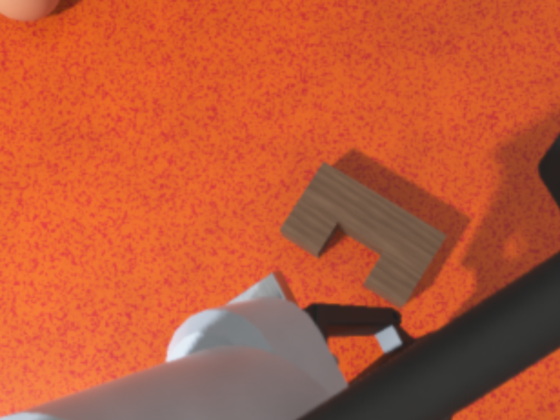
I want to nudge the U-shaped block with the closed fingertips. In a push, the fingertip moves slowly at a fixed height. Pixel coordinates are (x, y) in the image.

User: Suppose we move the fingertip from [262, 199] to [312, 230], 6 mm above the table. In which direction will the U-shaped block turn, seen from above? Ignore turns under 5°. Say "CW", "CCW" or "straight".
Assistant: CCW
